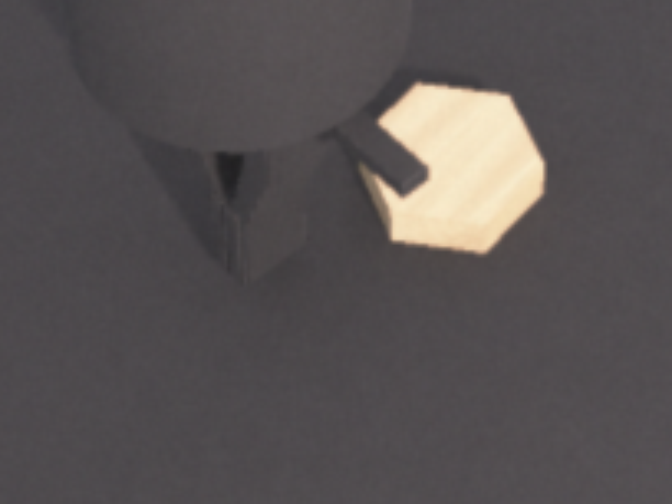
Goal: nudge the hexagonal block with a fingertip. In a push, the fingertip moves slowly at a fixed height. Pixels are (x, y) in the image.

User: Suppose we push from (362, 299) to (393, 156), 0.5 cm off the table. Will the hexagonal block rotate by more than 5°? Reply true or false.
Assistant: true
